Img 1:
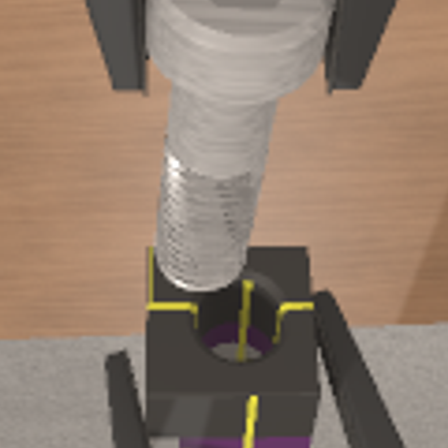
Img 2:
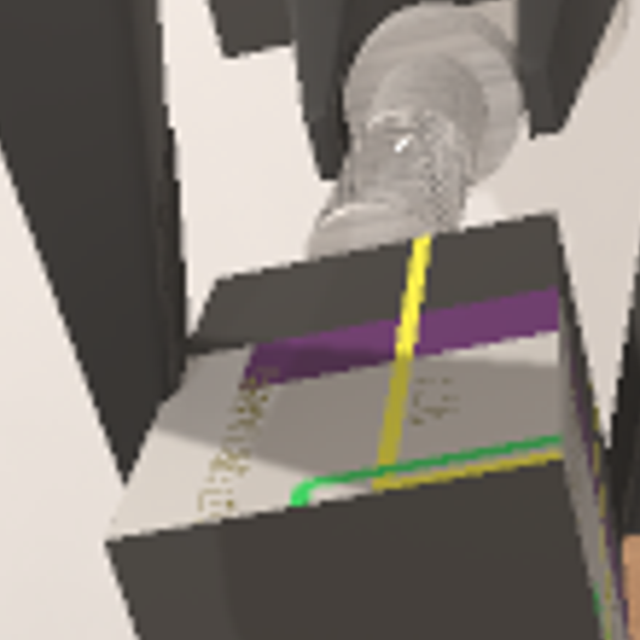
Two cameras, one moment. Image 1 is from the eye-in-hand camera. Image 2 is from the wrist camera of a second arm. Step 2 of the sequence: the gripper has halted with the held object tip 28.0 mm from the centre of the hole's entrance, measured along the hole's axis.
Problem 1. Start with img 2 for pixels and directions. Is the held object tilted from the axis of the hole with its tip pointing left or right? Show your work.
Tip at [373, 270]
50 mm back along its center line: [425, 126]
If it were straight, that would be at [404, 132]
The difference has a component of 20.2 px right
At about 7.47 px/mm, that's 20.2 / 7.47 = 2.7 mm
Its back end leans asin(2.7 / 50) = 3° that way, so its tip points left
=> Left

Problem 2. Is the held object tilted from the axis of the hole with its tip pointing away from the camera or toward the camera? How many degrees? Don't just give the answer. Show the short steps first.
Tip at [373, 270]
50 mm back along its center line: [425, 126]
If it were straight, that would be at [404, 132]
The difference has a component of 9.3 px toward the camera
At about 7.17 px/mm, that's 9.3 / 7.17 = 1.3 mm
Its back end leans asin(1.3 / 50) = 1° that way, so its tip points away from the camera
=> Away, 1°

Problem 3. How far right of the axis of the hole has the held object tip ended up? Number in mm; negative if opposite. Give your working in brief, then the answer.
Tip at [373, 270], hole at [439, 390]
Gap along the axis ≈ 28.0 mm
Pushed straight in, it lands at [349, 378]
Its miss has a component of 91.1 px left
Scale that way ≈ 10.56 px/mm
Offset = 91.1 / 10.56 = 8.6 mm
=> -8.6
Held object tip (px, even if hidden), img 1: [200, 252]
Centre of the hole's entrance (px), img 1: [239, 315]
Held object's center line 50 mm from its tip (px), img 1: [228, 66]
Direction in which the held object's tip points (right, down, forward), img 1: [-0.09, 0.70, 0.71]
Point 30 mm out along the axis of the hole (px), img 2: [453, 273]
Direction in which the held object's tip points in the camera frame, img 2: [-0.12, 0.42, -0.90]
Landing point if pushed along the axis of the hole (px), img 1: [197, 330]

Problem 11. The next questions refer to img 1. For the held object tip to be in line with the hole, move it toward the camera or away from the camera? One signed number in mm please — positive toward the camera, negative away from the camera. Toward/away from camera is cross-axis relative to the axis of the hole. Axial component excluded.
-3.6

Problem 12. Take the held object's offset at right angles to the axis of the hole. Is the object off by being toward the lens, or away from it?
Toward the lens, 3.6 mm.

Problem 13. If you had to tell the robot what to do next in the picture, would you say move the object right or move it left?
I'd say move it right.

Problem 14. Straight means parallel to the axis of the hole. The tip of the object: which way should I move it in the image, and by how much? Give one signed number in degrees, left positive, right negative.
-3°

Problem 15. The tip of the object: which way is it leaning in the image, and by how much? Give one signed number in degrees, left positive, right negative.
3°
